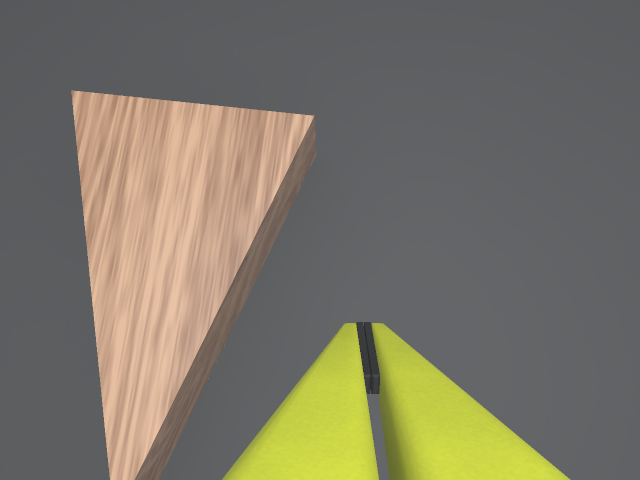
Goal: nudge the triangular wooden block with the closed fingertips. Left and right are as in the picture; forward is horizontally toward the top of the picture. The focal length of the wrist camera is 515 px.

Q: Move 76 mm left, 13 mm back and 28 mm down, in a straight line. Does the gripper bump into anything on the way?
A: Yes.
